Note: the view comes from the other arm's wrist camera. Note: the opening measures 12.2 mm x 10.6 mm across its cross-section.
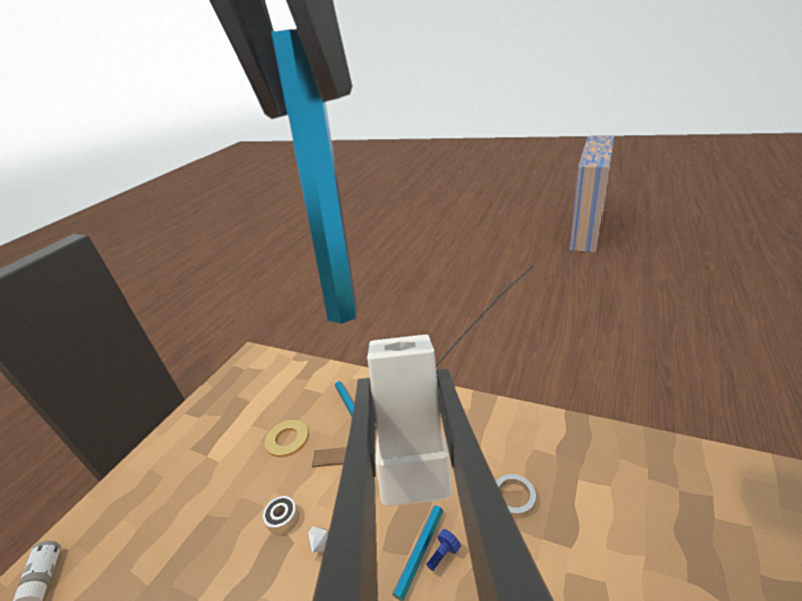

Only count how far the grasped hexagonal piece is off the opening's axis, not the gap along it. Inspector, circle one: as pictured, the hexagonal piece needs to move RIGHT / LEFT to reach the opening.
Right
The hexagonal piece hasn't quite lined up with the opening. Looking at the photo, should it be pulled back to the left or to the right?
It should be pulled back to the right.
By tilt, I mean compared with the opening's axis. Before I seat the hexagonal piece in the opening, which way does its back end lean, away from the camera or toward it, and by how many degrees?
Toward the camera, by 19 degrees.
